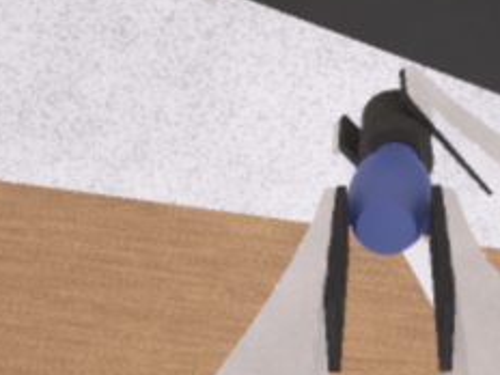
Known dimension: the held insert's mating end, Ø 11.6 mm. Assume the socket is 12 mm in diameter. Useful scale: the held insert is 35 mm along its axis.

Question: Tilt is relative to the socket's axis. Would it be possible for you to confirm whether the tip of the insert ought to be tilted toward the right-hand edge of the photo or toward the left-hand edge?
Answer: It ought to be tilted toward the left-hand edge.

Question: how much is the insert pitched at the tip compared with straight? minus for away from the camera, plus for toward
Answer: -8°

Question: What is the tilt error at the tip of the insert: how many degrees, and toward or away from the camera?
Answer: 8° away from the camera
